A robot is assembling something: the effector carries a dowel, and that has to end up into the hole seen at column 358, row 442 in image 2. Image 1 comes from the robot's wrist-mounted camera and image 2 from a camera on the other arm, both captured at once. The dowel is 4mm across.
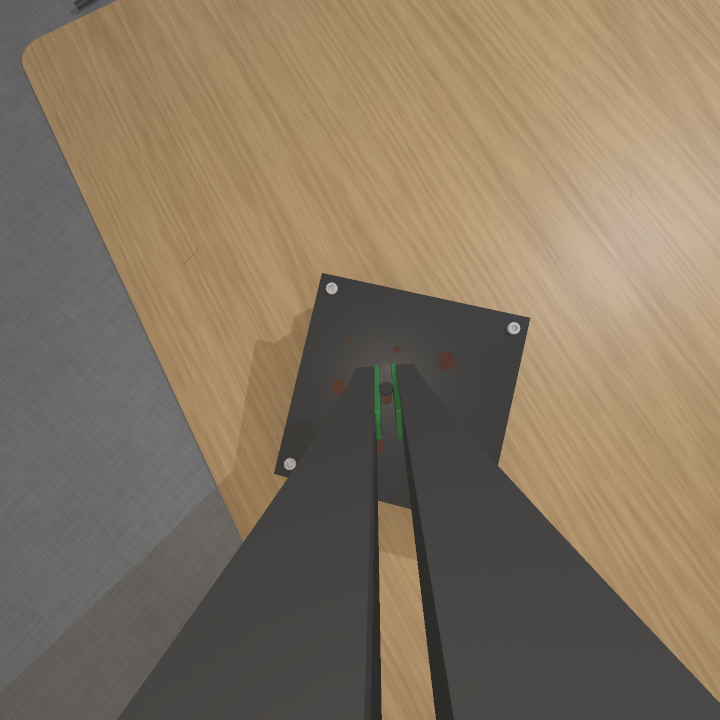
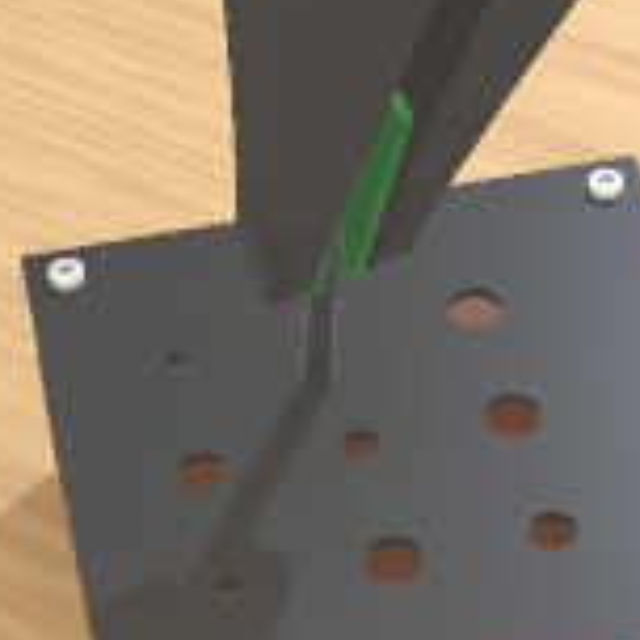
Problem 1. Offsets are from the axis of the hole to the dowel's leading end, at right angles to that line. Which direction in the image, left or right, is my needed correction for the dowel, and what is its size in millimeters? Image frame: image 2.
Right, 4.8 mm
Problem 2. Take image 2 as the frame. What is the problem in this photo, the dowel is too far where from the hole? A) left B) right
A
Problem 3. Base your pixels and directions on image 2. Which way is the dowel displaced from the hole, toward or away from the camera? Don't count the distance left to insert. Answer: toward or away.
away
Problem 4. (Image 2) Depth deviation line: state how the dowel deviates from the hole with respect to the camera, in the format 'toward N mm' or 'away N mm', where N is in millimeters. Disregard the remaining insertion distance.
away 10.5 mm
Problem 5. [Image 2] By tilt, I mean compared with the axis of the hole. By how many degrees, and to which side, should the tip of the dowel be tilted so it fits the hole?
4° to the right
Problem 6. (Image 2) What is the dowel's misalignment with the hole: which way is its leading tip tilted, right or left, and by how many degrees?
Left, 4 degrees
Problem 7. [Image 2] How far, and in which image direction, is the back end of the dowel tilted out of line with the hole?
4° to the right
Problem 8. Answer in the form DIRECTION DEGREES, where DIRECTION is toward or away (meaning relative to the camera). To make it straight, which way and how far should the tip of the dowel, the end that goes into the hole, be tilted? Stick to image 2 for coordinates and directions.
toward 8
